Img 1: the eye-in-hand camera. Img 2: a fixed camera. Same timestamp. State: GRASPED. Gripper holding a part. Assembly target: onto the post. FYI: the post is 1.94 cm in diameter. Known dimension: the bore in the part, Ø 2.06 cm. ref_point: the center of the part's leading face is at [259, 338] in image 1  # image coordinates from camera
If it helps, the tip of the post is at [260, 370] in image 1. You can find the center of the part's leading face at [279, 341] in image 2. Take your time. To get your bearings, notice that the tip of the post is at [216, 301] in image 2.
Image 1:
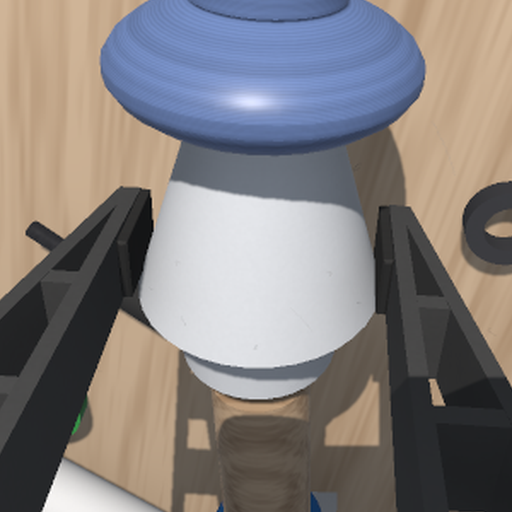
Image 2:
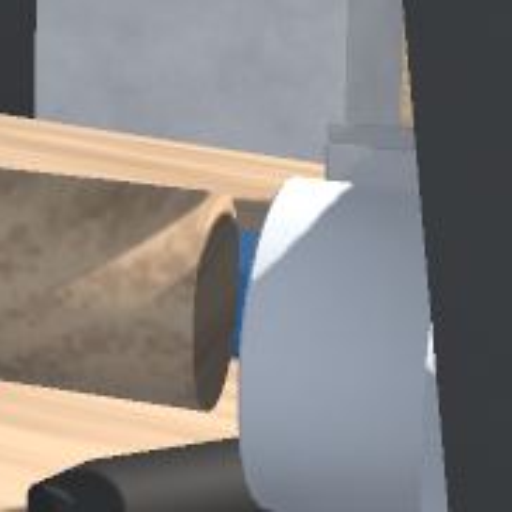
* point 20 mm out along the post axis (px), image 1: [256, 291]
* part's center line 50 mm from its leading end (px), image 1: [265, 106]
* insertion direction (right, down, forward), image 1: [-0.01, 0.86, 0.50]
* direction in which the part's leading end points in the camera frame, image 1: [-0.06, 0.86, 0.50]
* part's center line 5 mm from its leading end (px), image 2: [339, 350]
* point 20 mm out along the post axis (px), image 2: [460, 333]
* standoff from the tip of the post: 5 mm
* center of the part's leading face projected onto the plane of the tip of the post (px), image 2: [217, 332]
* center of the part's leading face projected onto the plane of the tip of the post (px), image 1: [260, 358]
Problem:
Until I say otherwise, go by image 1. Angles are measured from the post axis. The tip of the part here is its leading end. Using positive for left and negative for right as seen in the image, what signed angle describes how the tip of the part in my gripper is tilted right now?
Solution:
3°
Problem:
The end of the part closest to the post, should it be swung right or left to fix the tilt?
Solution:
It should be swung right.
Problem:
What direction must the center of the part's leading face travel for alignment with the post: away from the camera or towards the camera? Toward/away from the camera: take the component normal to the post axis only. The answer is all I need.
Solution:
towards
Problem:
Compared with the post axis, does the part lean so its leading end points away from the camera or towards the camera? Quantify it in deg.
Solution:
away, 1°
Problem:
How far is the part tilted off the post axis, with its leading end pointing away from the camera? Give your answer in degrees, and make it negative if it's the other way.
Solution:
1
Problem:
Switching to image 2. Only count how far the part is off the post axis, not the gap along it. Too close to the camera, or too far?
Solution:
Too far.
